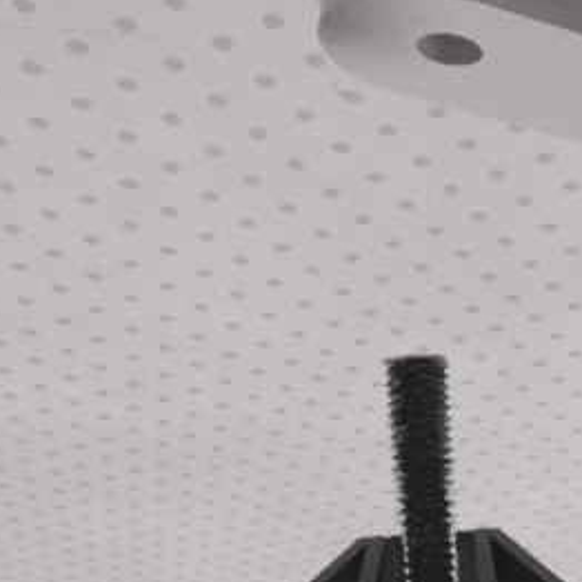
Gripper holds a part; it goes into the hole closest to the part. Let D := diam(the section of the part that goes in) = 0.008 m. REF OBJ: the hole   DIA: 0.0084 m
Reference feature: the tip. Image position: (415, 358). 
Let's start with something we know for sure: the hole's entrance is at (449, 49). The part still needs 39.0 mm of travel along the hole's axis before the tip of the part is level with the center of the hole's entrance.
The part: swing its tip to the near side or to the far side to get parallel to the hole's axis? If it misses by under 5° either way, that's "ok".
ok
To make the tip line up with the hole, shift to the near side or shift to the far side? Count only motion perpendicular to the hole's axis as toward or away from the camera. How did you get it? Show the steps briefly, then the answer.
Tip at (415, 358), hole at (449, 49)
Gap along the axis ≈ 39.0 mm
Pushed straight in, it lands at (447, 54)
Its miss has a component of 4.8 px to the far side
Scale that way ≈ 3.7 px/mm
Offset = 4.8 / 3.7 = 1.3 mm
So: Near side
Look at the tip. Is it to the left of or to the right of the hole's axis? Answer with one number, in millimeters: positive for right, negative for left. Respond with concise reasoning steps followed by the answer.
Tip at (415, 358), hole at (449, 49)
Gap along the axis ≈ 39.0 mm
Pushed straight in, it lands at (447, 54)
Its miss has a component of 1.3 px left
Scale that way ≈ 8.15 px/mm
Offset = 1.3 / 8.15 = 0.2 mm
So: -0.2
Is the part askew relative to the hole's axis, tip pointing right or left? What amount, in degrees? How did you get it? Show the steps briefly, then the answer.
Tip at (415, 358)
20 mm back along its center line: (427, 524)
If it were straight, that would be at (398, 523)
The difference has a component of 29.0 px right
At about 8.5 px/mm, that's 29.0 / 8.5 = 3.4 mm
Its tail end leans asin(3.4 / 20) = 10° that way, so its tip points left
So: Left, 10°
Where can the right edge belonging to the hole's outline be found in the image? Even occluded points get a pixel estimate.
(483, 55)
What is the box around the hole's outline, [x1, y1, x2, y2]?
[415, 33, 483, 65]
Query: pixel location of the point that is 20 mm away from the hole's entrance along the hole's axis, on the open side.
(433, 204)
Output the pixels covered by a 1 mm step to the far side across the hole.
3.7
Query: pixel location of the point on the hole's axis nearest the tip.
(417, 356)
